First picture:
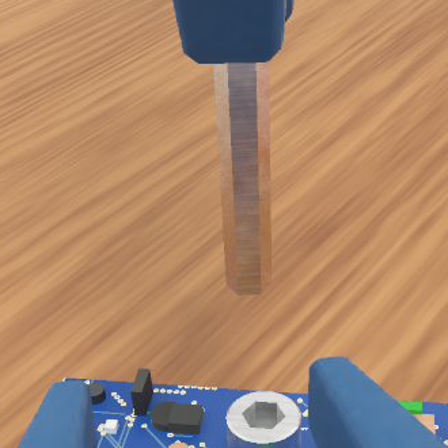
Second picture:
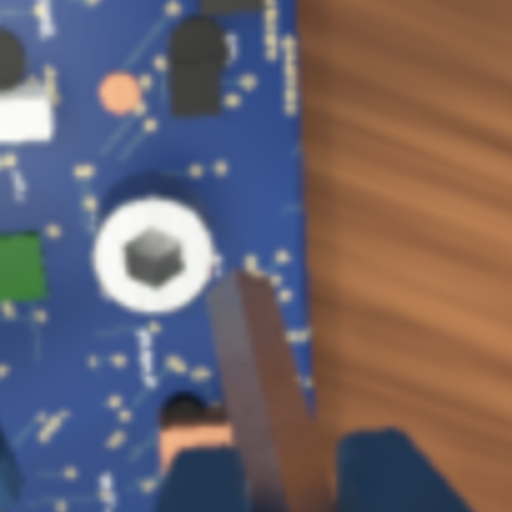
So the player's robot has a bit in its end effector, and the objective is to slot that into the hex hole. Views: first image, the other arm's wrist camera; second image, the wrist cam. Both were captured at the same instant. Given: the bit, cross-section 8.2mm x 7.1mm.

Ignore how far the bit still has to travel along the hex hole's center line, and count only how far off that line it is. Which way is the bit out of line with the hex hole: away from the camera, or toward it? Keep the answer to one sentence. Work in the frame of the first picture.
It is out of line away from the camera.
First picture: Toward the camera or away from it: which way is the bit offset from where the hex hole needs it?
Away
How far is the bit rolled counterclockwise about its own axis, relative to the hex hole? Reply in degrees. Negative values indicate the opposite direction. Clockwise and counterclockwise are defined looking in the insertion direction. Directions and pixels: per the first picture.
10
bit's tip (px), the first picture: (248, 285)
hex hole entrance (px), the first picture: (263, 415)
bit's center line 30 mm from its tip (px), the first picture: (243, 122)
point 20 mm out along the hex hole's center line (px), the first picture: (261, 332)
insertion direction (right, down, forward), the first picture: [0.10, 0.72, 0.69]
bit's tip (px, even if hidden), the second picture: (242, 301)
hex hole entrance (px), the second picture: (153, 258)
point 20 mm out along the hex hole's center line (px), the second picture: (157, 325)
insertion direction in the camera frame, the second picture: [-0.08, -0.52, 0.85]
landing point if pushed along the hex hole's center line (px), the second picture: (228, 224)
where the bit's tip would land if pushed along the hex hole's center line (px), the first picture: (252, 382)
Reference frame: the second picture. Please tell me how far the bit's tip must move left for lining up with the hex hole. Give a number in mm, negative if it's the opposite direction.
9.4
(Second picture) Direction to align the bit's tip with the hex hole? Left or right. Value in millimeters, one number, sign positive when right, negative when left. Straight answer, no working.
-9.4
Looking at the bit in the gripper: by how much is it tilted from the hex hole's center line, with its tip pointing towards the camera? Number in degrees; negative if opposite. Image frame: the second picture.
0
